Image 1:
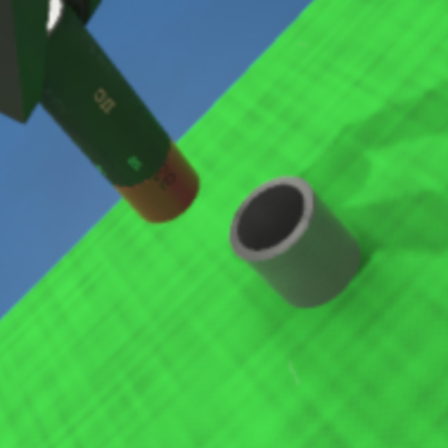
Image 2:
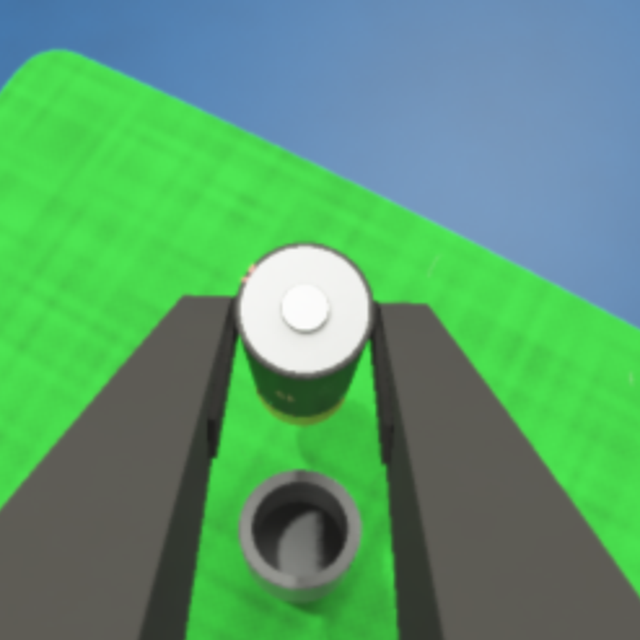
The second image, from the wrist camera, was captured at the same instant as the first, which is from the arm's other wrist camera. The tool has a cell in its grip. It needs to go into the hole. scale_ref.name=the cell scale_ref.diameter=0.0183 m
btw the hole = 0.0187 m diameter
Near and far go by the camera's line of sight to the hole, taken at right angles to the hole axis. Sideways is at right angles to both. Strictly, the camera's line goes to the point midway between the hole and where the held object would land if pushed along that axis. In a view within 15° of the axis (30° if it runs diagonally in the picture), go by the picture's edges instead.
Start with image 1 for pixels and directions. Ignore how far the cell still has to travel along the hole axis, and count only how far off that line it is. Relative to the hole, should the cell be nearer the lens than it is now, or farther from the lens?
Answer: Nearer
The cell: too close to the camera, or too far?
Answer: Too far
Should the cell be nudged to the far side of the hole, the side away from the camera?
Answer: No
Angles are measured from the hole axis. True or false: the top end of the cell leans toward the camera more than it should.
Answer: True
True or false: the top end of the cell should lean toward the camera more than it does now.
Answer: False
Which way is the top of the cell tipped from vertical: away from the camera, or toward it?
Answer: toward
